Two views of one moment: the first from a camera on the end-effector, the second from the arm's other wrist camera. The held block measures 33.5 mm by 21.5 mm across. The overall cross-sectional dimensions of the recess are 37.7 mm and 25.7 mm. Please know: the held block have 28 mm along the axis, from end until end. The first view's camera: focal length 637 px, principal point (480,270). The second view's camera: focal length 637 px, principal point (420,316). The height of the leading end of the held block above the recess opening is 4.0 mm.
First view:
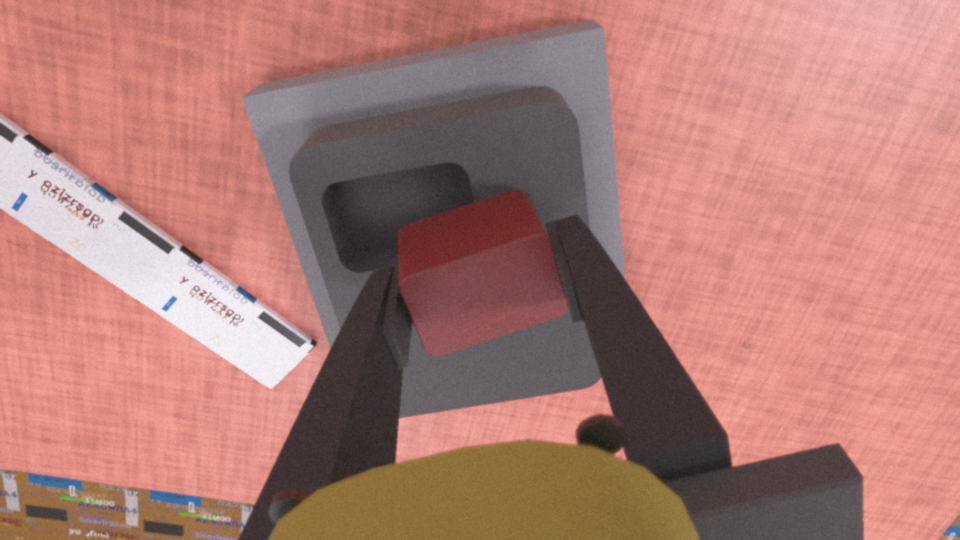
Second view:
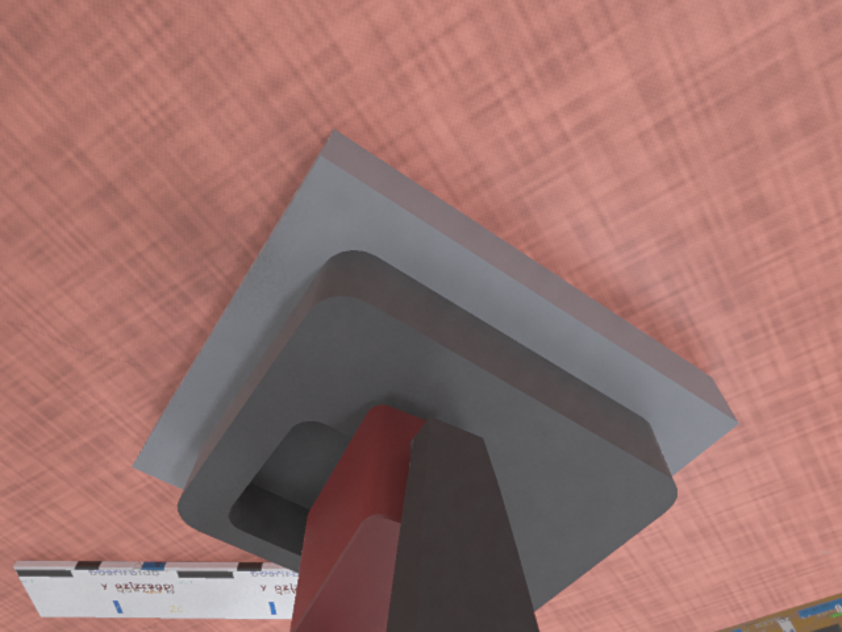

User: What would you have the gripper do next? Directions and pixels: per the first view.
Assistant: Swing the held block's rear end 6° left, pivoting on its leading end. Twist it 6° clockwise, as seen from its rear end. Move the held block 18.0 mm left and 3.2 mm to the near side. Then slide it straight in.
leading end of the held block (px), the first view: (471,244)
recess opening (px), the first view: (402,219)
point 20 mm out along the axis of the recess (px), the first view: (395,254)
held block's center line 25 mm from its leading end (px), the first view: (484,291)
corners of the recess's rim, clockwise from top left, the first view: (316,185), (465,158), (484,251), (344,275)
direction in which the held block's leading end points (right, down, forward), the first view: [-0.12, -0.45, 0.88]
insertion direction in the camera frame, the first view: [-0.02, -0.46, 0.89]
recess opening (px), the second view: (313,496)
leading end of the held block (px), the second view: (386,481)
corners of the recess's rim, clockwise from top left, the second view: (302,412), (414,469), (322,565), (220,521)
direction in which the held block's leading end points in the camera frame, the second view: [-0.04, -0.46, 0.89]
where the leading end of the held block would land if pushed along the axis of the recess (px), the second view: (388,466)
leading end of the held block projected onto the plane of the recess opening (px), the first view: (471,237)
